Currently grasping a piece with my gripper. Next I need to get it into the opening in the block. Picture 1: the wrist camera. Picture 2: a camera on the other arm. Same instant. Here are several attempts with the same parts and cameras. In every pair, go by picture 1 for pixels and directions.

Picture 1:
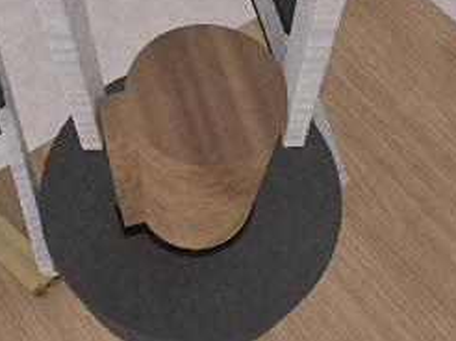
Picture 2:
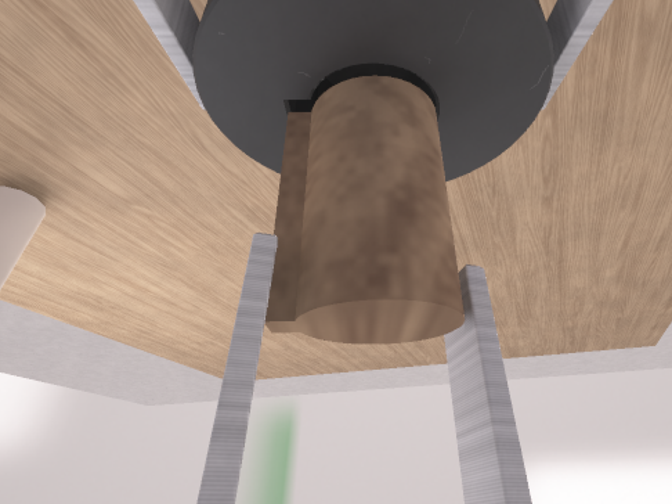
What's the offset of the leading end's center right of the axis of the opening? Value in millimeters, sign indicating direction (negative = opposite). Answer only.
0.1
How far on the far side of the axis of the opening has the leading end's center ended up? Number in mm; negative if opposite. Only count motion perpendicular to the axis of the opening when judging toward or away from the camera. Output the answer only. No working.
0.2
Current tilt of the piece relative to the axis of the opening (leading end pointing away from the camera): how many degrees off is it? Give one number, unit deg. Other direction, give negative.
-1
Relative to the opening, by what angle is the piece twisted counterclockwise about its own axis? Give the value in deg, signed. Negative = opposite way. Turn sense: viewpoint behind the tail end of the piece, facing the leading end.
-1
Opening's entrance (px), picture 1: (194, 199)
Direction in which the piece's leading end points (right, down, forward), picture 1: [-0.05, 0.31, 0.95]
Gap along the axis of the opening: 3.2 mm

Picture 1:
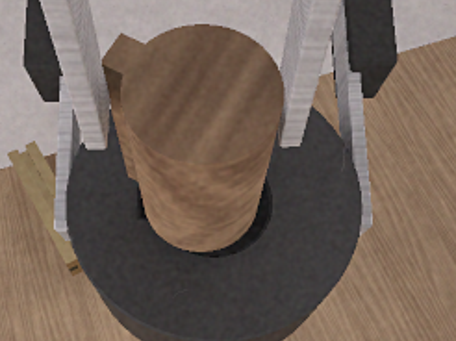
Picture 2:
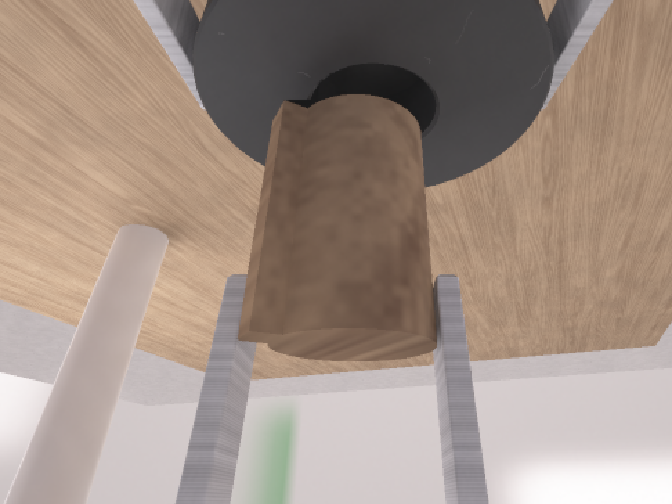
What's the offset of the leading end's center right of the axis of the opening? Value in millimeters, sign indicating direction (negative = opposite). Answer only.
-3.9
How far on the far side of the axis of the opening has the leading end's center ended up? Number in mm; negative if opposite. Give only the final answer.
-2.2
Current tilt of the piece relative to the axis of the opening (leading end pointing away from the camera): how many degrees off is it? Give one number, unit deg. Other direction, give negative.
0
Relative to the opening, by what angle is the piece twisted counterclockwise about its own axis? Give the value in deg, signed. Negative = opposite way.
-29
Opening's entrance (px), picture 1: (213, 201)
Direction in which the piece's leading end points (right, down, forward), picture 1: [0.00, 0.33, 0.94]
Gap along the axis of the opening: 6.9 mm

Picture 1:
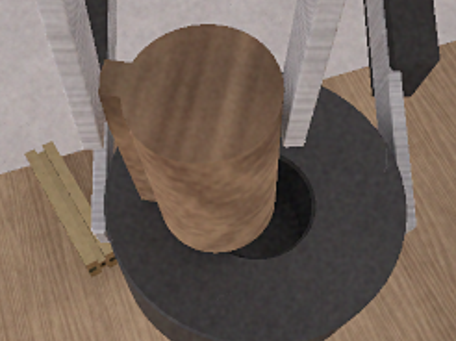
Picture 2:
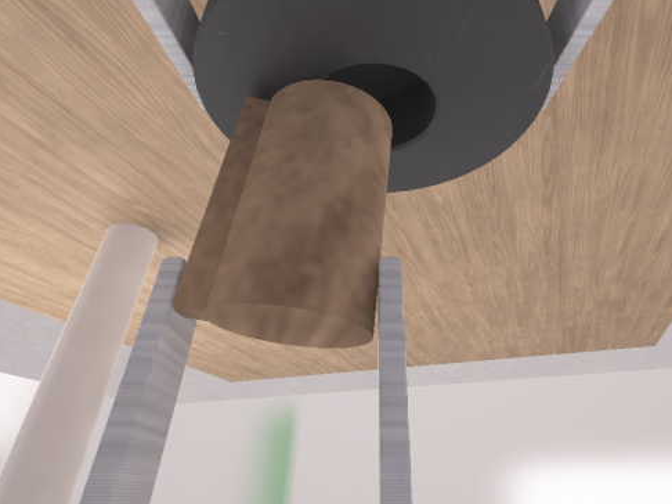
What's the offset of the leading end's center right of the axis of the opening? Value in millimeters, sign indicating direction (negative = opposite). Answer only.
-11.4
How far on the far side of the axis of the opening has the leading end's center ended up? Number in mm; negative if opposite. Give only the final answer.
-2.6
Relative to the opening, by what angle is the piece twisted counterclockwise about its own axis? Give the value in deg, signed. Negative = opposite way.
-14
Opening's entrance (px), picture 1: (255, 202)
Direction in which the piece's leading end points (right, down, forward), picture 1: [0.09, 0.34, 0.94]
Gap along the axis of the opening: 3.9 mm

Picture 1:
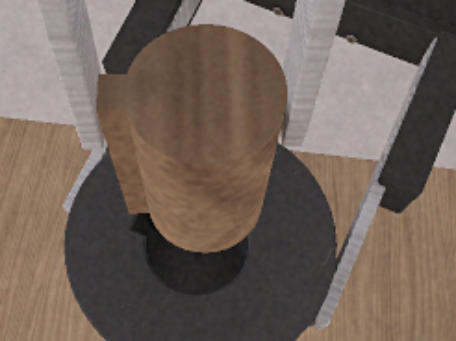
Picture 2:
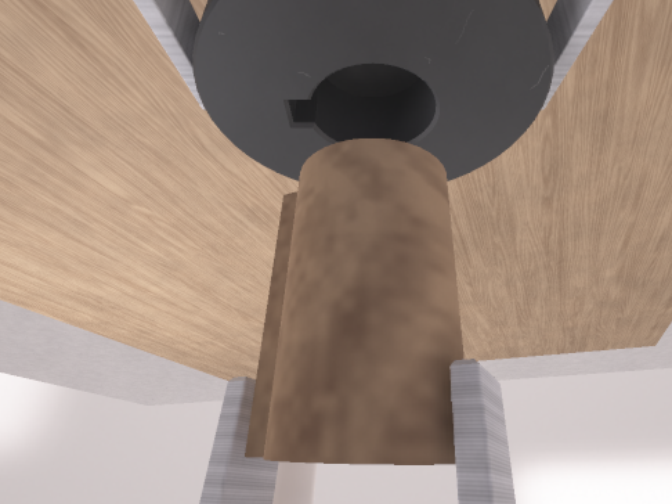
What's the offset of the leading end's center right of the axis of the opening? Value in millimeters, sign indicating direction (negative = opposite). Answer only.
2.2
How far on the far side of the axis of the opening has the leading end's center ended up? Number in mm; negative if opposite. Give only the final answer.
4.7
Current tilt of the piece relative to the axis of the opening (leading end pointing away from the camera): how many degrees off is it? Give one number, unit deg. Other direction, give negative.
0
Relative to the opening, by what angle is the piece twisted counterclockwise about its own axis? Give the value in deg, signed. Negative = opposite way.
26
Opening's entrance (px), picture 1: (197, 242)
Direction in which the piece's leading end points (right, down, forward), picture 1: [0.01, 0.34, 0.94]
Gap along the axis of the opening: 25.7 mm
